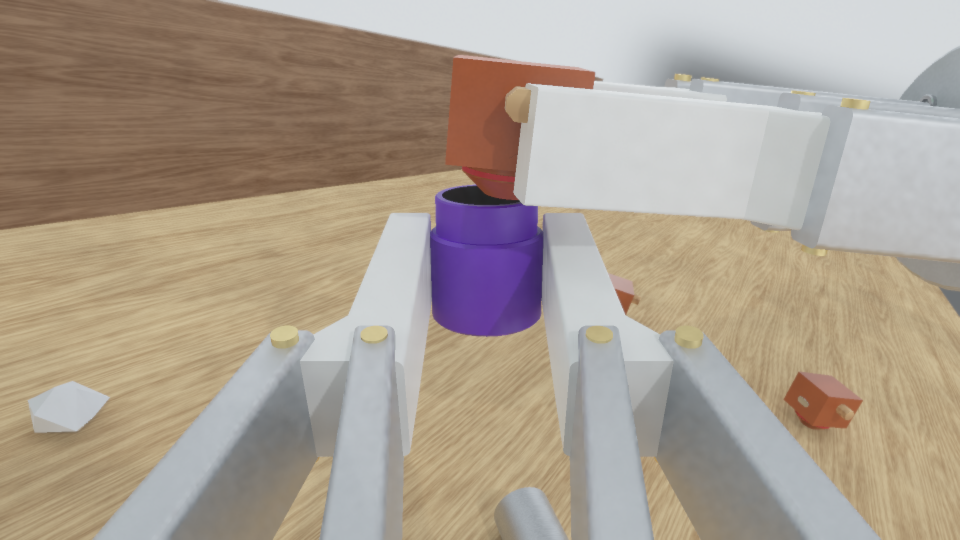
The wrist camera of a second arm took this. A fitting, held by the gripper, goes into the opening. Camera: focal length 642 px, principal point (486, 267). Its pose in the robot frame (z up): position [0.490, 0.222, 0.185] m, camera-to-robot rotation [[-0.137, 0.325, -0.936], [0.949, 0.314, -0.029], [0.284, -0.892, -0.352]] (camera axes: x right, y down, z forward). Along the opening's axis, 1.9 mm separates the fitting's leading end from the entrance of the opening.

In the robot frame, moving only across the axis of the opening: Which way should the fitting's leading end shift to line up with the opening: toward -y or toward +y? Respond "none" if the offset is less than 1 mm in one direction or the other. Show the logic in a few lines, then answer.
Move to the right ≈ -4.7 mm, along [-0.12, 0.95, 0.29]
Move away from the viewer ≈ 7.7 mm, along [-0.99, -0.12, -0.03]
y: -4.7 × 0.95 + 7.7 × -0.12 = -5.4 mm
Answer: -y
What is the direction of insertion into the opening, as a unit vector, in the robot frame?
[0.00, 0.29, -0.96]
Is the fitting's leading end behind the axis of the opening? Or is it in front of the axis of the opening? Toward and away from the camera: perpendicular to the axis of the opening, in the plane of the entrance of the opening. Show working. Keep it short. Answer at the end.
Leading end at (506, 194), opening at (486, 194)
Gap along the axis ≈ 1.9 mm
Pushed straight in, it lands at (506, 202)
Its miss has a component of 7.5 px toward the viewer
Scale that way ≈ 0.97 px/mm
Offset = 7.5 / 0.97 = 7.7 mm
Answer: In front
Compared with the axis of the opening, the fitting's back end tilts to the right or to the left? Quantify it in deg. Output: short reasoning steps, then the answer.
Leading end at (506, 194)
20 mm back along its center line: (516, 103)
If it were straight, that would be at (507, 103)
The difference has a component of 9.0 px to the right
At about 4.63 px/mm, that's 9.0 / 4.63 = 1.9 mm
Its back end leans asin(1.9 / 20) = 5° that way, so its leading end points to the left
Answer: Right, 5 deg
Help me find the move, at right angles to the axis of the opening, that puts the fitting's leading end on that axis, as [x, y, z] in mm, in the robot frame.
[-7.1, -5.4, -1.6]
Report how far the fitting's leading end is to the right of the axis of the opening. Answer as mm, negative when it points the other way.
4.7
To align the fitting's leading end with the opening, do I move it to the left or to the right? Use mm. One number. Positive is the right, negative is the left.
-4.7
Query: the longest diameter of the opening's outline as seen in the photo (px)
90 px
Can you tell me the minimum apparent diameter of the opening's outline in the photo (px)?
20 px
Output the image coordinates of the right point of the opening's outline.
(531, 194)
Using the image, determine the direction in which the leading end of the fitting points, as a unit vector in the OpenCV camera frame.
[-0.10, 0.94, 0.33]
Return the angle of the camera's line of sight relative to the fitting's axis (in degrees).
77 deg
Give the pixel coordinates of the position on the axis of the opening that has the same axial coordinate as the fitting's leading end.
(486, 186)
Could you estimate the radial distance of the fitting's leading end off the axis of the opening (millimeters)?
9.0 mm
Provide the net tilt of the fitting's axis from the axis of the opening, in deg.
6 deg
